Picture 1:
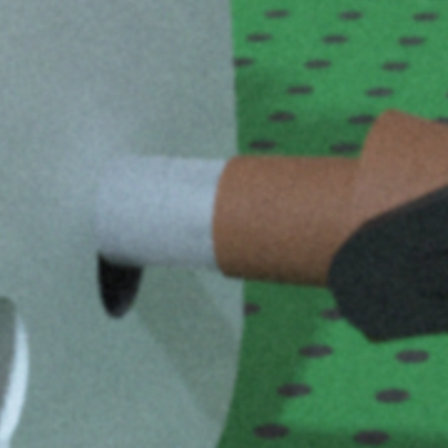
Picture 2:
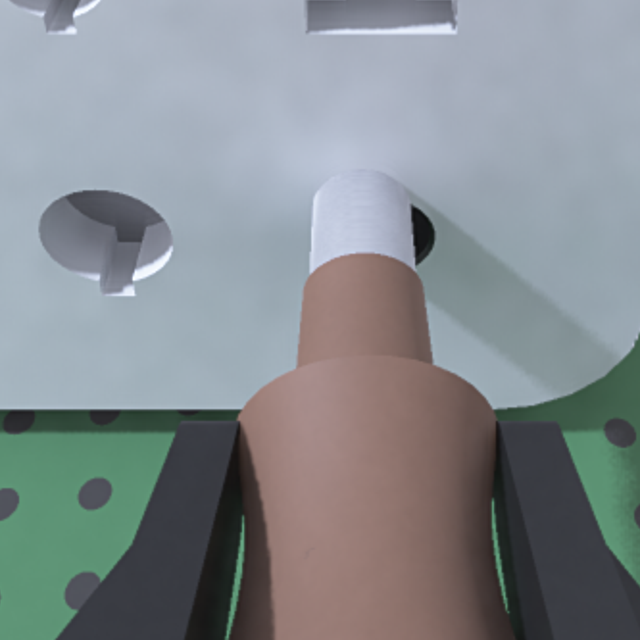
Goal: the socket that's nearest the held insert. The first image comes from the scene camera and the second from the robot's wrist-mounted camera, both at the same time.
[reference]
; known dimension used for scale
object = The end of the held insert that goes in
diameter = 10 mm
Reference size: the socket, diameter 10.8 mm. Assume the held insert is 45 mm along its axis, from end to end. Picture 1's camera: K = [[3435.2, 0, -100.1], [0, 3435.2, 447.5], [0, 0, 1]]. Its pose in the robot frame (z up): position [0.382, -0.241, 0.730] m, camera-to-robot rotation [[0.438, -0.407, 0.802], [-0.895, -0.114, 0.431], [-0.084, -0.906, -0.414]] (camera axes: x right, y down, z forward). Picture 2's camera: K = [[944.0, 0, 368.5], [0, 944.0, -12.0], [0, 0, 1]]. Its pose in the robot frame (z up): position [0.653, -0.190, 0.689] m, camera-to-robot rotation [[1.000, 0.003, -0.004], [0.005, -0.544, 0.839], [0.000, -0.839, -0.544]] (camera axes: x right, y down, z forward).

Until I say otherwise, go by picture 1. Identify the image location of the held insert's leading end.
(113, 209)
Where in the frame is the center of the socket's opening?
(121, 255)
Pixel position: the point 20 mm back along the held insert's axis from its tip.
(322, 222)
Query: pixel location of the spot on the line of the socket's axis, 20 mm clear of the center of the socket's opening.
(326, 275)
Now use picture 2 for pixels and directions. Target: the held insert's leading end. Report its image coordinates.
(361, 203)
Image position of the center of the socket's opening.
(379, 237)
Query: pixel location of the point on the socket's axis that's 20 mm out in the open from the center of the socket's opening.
(381, 412)
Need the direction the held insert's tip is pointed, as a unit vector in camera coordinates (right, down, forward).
[-0.02, -0.53, 0.85]
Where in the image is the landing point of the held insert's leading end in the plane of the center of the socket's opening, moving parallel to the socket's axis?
(361, 201)
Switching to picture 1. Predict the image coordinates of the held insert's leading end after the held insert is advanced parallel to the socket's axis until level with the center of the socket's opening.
(110, 209)
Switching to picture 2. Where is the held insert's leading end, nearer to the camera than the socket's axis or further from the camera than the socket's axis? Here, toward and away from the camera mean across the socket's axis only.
nearer
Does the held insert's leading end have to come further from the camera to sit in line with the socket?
yes
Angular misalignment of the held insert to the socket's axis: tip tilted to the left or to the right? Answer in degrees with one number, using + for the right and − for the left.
-1
